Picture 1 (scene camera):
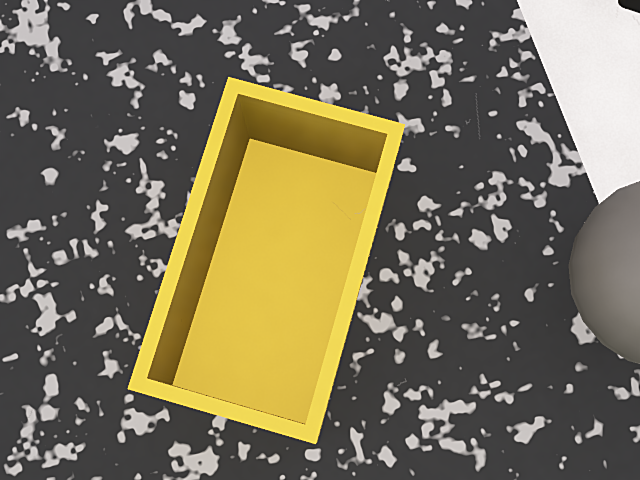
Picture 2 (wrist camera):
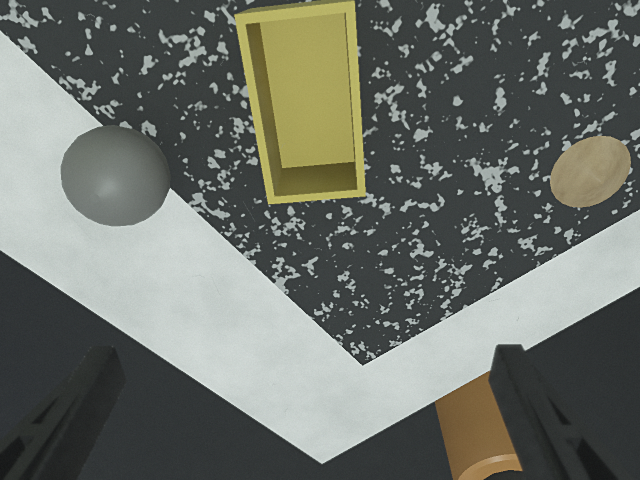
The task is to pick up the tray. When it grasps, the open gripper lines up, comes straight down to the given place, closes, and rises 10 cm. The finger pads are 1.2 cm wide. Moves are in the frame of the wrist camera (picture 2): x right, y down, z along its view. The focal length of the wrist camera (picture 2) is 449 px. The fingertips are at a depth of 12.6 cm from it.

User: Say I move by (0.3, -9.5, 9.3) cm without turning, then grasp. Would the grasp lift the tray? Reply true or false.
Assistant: true

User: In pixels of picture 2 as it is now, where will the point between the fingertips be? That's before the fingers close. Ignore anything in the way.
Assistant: (316, 115)

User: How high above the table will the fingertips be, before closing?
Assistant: 3.7 cm
